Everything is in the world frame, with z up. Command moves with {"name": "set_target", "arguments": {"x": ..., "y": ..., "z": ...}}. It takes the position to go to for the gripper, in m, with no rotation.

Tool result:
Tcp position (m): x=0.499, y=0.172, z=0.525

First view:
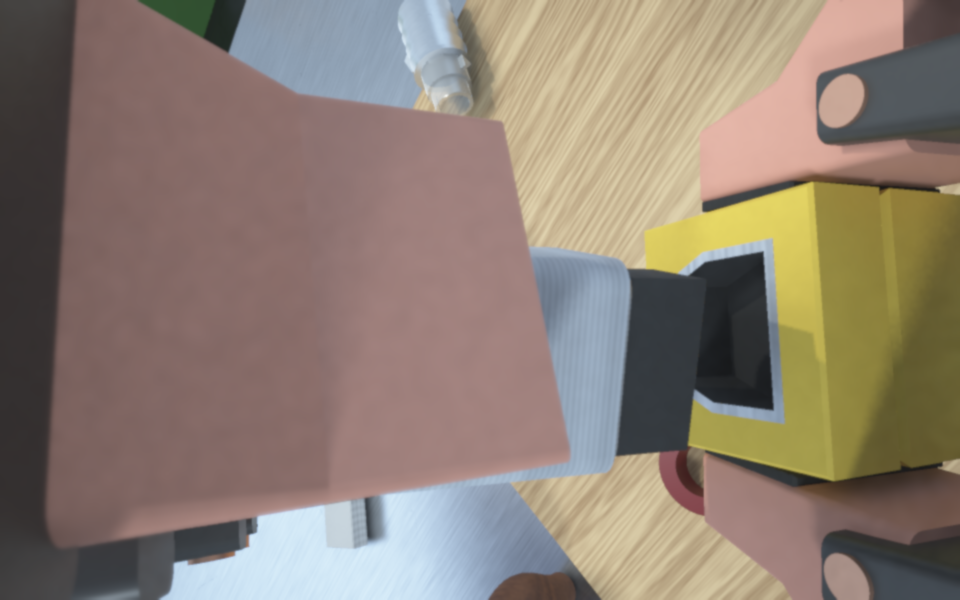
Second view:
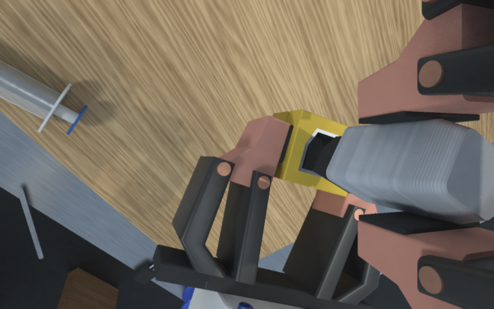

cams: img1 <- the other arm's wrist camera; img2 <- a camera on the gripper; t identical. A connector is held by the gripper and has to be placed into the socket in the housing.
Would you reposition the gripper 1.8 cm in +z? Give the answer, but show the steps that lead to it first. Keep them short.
Now at x=0.499, y=0.172, z=0.525
Move by x=0.000, y=0.000, z=0.018
x: 0.499 + 0.000 = 0.499
y: 0.172 + 0.000 = 0.172
z: 0.525 + 0.018 = 0.543
Answer: {"name": "set_target", "arguments": {"x": 0.499, "y": 0.172, "z": 0.543}}
